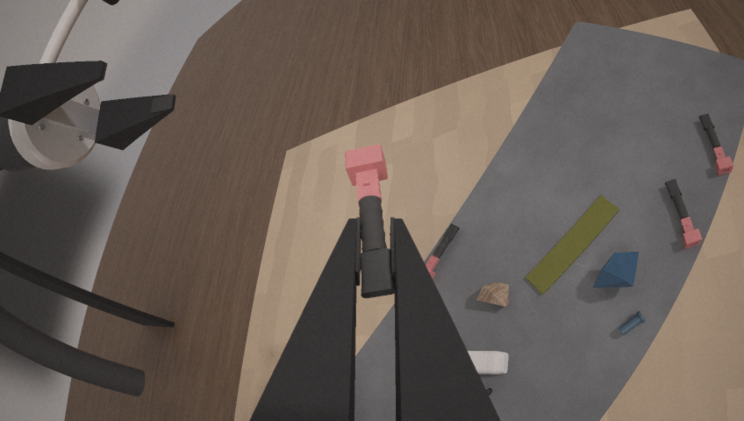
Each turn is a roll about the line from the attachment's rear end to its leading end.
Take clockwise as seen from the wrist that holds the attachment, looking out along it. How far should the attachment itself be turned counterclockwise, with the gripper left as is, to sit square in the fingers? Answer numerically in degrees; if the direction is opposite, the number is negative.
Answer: -12

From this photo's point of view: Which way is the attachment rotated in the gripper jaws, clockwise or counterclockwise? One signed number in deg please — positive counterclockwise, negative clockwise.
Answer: 12

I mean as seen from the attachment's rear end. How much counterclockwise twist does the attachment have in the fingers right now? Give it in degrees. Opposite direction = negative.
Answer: 12

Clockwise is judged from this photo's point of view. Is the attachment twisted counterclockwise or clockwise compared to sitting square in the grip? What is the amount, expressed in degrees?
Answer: 12° counterclockwise
